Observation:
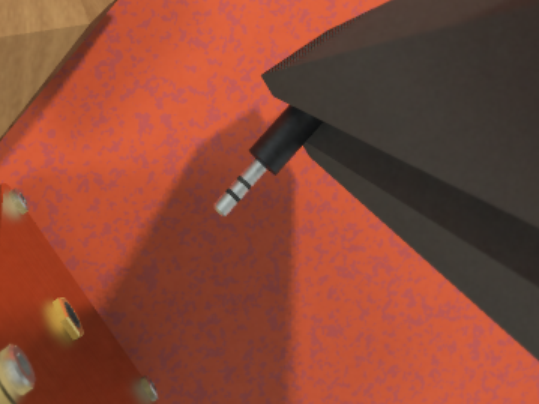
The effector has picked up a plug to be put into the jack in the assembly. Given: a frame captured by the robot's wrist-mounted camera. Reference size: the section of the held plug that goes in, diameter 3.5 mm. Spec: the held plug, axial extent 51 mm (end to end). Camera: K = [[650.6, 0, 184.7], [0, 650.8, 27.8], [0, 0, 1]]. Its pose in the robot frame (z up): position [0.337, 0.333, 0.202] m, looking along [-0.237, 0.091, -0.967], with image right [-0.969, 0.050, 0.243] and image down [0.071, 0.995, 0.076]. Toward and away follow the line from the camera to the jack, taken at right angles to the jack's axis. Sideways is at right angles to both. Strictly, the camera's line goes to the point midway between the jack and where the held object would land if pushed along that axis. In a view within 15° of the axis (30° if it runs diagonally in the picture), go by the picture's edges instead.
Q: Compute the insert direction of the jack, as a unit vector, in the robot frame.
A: [0.88, 0.47, 0.00]
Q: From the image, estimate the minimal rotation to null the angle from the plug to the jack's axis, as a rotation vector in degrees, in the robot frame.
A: [-1, 3, -13]
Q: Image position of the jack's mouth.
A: (72, 315)
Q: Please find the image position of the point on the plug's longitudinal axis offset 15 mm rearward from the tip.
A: (265, 159)
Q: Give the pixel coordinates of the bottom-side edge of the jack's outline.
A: (77, 323)
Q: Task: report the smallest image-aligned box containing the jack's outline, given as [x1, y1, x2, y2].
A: [67, 306, 77, 323]
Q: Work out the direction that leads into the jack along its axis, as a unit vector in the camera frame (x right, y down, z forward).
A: [-0.83, 0.53, -0.17]
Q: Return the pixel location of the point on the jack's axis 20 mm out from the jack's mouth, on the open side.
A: (155, 256)
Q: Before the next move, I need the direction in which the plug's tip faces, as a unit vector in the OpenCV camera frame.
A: [-0.68, 0.71, -0.17]
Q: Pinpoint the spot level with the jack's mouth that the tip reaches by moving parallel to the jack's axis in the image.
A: (72, 315)
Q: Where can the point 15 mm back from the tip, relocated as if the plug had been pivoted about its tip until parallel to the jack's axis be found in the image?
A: (275, 171)
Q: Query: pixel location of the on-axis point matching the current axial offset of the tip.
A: (218, 212)
